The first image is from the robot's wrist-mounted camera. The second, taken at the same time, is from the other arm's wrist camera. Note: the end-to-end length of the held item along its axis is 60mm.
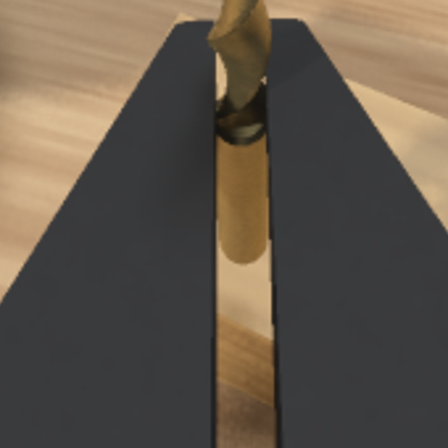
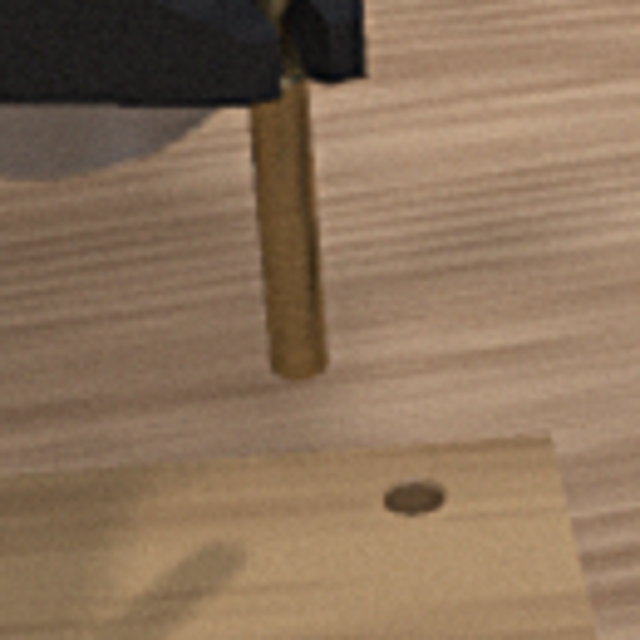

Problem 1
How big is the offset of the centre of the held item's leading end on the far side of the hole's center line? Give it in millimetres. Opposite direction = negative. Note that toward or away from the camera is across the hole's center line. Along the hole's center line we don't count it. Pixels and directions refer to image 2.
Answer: 4.0
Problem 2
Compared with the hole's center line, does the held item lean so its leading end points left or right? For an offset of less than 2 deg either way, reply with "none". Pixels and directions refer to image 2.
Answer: none
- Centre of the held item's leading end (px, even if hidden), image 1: [243, 239]
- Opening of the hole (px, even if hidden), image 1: [189, 210]
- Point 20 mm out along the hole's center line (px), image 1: [181, 127]
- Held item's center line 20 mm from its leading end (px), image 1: [241, 152]
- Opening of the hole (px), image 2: [413, 495]
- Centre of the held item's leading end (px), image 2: [300, 369]
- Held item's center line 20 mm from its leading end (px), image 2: [282, 153]
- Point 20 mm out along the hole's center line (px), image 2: [402, 288]
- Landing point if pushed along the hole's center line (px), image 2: [308, 477]
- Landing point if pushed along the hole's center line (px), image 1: [244, 280]
